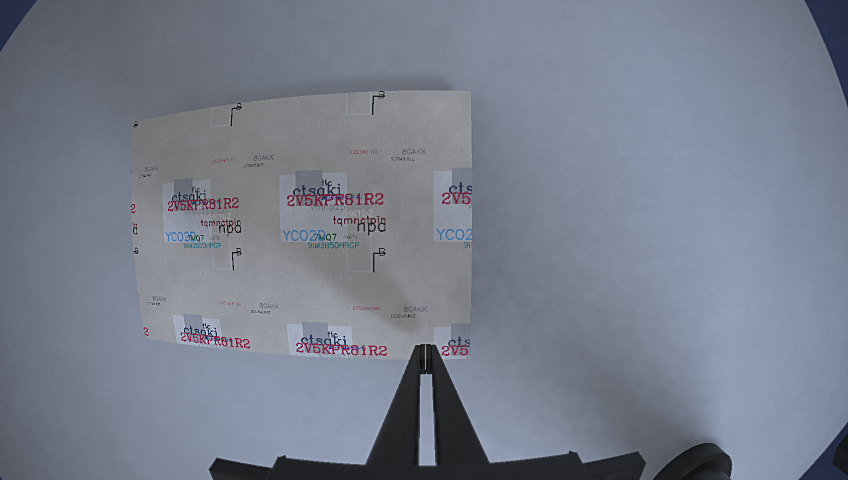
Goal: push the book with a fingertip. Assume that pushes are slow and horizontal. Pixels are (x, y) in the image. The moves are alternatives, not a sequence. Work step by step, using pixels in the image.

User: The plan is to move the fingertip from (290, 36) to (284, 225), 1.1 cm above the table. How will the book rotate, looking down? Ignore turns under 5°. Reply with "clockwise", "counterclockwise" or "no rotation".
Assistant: Center of mass: (280, 228)
Looking along the push, its line passes 0.2 cm left of the center of mass.
That leaves almost no lever to turn it.
Answer: no rotation

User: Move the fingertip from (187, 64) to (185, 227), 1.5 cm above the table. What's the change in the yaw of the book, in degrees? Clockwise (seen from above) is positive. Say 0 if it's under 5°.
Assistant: Center of mass: (280, 228)
Looking along the push, its line passes 5.9 cm right of the center of mass.
Pushing on the right turns it counterclockwise.
Answer: -26

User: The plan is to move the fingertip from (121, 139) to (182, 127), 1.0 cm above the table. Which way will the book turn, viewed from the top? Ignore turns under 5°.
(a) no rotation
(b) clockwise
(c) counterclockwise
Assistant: Center of mass: (280, 228)
Looking along the push, its line passes 6.0 cm left of the center of mass.
Pushing on the left turns it clockwise.
Answer: b

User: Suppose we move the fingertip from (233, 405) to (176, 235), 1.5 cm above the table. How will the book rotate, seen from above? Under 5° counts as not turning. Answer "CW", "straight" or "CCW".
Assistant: Center of mass: (280, 228)
Looking along the push, its line passes 6.5 cm left of the center of mass.
Pushing on the left turns it clockwise.
Answer: CW

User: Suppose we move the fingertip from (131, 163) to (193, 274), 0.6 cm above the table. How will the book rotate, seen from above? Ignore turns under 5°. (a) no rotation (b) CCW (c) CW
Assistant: Center of mass: (280, 228)
Looking along the push, its line passes 6.7 cm right of the center of mass.
Pushing on the right turns it counterclockwise.
Answer: b

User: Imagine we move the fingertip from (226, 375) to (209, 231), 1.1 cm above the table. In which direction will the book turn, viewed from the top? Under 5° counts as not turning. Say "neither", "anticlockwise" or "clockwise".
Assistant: Center of mass: (280, 228)
Looking along the push, its line passes 4.5 cm left of the center of mass.
Pushing on the left turns it clockwise.
Answer: clockwise
